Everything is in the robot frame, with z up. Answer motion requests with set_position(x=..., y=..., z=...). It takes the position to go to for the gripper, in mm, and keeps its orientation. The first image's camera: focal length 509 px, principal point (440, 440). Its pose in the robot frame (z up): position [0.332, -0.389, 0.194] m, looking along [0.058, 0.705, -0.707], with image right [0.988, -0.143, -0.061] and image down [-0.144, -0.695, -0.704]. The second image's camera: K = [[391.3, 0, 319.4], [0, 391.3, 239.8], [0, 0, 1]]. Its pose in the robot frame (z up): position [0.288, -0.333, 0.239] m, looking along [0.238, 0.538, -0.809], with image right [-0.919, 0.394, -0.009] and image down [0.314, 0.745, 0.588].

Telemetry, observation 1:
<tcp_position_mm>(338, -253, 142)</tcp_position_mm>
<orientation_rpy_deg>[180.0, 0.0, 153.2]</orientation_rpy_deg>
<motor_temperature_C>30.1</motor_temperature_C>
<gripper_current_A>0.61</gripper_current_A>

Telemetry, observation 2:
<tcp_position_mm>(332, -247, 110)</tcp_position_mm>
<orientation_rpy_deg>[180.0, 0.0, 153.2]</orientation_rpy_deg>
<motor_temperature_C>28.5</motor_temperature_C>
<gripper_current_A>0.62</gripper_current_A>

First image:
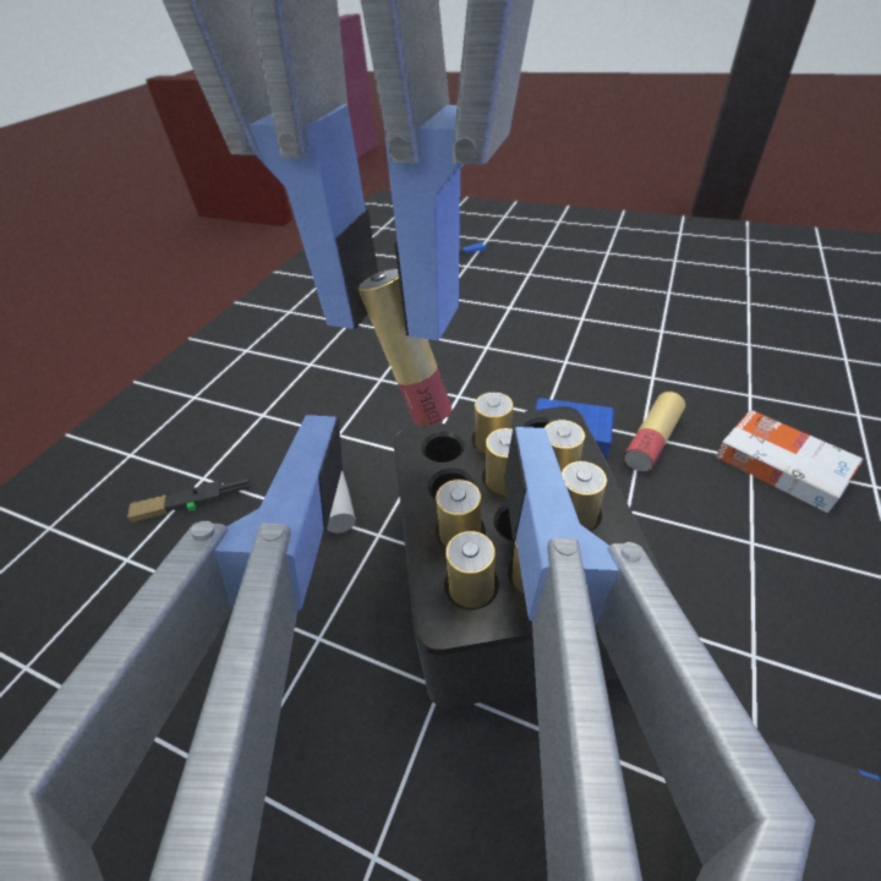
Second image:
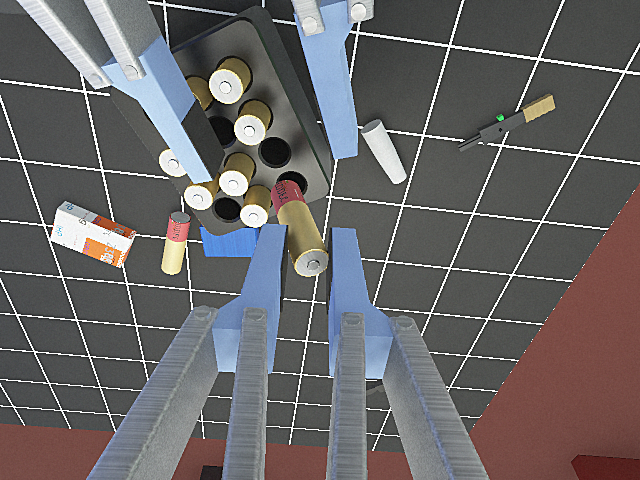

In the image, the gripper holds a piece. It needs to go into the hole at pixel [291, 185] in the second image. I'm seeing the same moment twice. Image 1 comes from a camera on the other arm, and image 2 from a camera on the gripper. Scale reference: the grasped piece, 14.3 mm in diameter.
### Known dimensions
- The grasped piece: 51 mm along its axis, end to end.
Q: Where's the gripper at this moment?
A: (332, -247, 110)
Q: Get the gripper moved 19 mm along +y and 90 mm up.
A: set_position(x=332, y=-228, z=200)
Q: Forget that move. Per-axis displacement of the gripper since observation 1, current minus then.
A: (-6, 6, -32)
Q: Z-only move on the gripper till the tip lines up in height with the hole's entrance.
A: set_position(x=332, y=-247, z=83)
